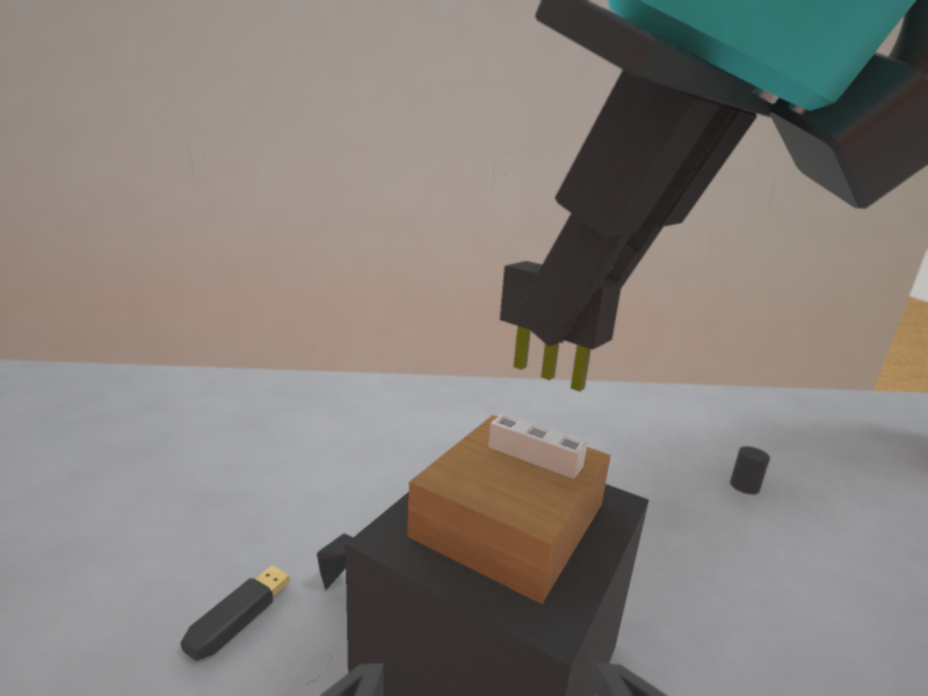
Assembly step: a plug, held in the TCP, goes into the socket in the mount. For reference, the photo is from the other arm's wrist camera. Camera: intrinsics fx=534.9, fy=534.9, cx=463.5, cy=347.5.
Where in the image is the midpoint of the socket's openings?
(538, 431)
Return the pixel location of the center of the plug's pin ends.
(547, 377)
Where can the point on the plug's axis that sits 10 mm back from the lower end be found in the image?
(551, 351)
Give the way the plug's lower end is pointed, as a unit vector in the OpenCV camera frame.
[-0.06, 0.93, 0.37]
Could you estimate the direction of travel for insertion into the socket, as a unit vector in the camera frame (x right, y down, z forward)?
[-0.06, 0.93, 0.36]
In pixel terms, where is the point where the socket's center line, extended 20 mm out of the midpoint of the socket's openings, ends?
(544, 380)
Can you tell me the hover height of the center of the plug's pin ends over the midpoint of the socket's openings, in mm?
17.7
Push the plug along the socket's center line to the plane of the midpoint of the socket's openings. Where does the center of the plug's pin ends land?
(541, 421)
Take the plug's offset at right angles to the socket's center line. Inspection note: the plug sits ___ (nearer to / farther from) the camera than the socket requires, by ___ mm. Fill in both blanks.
Farther from, 8.0 mm
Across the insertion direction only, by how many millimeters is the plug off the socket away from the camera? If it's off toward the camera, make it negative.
+8.0 mm
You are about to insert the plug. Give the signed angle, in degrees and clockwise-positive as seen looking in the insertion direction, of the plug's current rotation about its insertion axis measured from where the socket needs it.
+10°
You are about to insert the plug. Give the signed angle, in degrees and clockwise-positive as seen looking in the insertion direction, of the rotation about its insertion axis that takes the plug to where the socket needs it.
-10°
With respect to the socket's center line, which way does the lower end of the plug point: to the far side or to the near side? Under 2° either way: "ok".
ok
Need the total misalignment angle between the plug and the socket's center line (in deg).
0
